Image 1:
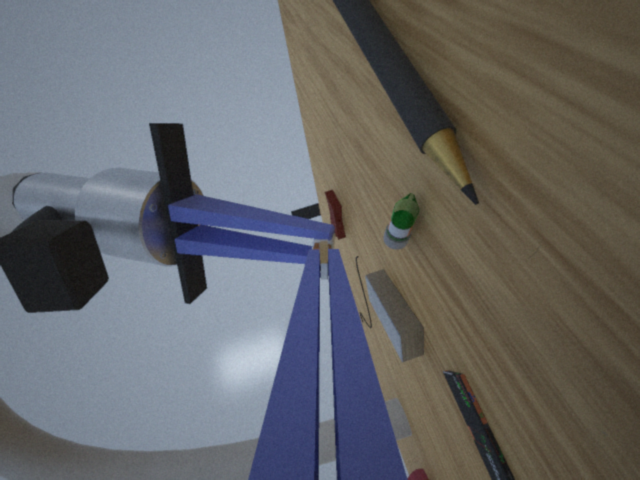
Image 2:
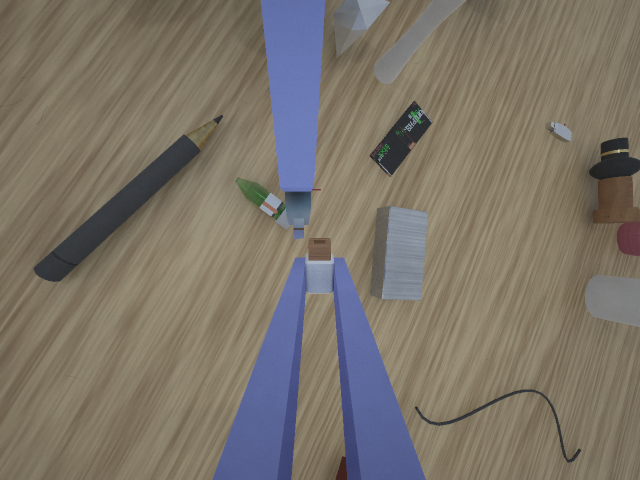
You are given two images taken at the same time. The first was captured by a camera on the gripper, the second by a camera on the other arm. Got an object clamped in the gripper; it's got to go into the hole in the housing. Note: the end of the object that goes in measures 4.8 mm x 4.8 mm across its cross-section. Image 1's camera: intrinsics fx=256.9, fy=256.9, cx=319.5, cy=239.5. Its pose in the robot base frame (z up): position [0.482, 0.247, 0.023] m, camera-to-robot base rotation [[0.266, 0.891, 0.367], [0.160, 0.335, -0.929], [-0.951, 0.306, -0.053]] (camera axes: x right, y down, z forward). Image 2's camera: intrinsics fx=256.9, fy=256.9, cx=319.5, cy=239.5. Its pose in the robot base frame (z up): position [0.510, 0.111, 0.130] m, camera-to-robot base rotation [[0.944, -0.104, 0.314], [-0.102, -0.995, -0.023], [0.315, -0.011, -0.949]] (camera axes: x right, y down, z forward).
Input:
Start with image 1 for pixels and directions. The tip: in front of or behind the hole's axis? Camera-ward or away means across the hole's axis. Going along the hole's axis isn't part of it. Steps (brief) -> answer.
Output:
Image 1: tip at [323, 243], hole at [320, 256]
Image 2: tip at [298, 237], hole at [319, 241]
Let g be the gap along the axis, d the offset away from image 1's camera, and s the offset to the right in image 1
s ≈ -0.4 mm
In image 1 it looks -7.8 mm out along the axis: 0.49 g + 0.87 d = -7.8
In image 2 it looks 1.7 mm out along the axis: 0.95 g - 0.06 d + 0.31 s = 1.7
Solving: g = 1.3 mm, d = -9.7 mm
Answer: In front

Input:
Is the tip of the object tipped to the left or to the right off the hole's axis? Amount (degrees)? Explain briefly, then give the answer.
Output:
Tip at [323, 243]
30 mm back along its center line: [324, 270]
If it were straight, that would be at [315, 269]
The difference has a component of 8.3 px to the right
At about 2.12 px/mm, that's 8.3 / 2.12 = 3.9 mm
Its tail end leans asin(3.9 / 30) = 7° that way, so its tip points to the left
Answer: Left, 7°
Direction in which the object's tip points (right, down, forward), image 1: [0.01, -0.42, 0.91]
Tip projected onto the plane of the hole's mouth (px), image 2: [299, 240]
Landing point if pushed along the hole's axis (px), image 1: [324, 242]

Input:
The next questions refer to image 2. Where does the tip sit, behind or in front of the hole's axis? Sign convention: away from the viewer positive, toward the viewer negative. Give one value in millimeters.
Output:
1.8

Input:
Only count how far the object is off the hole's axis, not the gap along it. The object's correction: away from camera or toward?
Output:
Toward the camera.

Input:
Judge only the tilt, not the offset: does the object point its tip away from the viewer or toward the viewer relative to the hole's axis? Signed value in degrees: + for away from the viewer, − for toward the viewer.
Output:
-8
